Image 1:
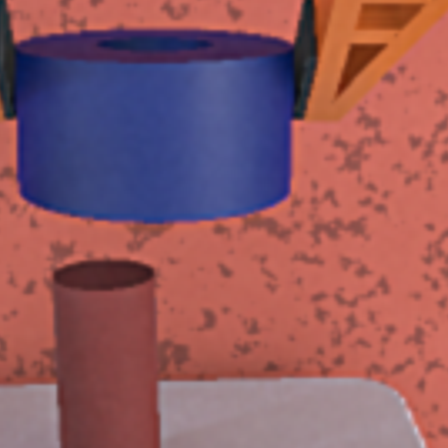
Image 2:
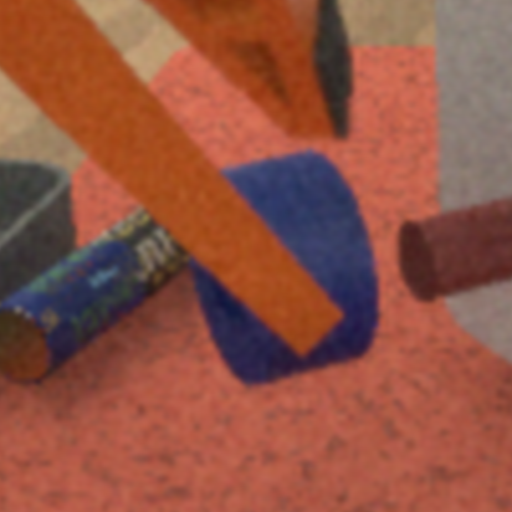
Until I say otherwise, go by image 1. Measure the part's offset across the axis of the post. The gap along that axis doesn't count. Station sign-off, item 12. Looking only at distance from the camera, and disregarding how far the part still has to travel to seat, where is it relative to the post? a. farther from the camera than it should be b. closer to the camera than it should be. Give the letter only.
b

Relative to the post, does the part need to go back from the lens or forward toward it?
Back from the lens, 2 mm.

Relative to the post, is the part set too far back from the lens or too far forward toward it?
Too far forward toward the lens, 2 mm.

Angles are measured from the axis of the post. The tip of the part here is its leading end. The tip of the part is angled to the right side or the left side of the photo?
It is angled to the left side.

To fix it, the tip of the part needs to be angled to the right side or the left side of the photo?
It needs to be angled to the right side.

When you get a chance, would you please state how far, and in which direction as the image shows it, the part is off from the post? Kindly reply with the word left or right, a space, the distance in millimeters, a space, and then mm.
right 7 mm

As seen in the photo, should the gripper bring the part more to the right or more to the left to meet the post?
It should bring it more to the left.

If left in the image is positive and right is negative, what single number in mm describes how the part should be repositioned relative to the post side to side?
+7 mm
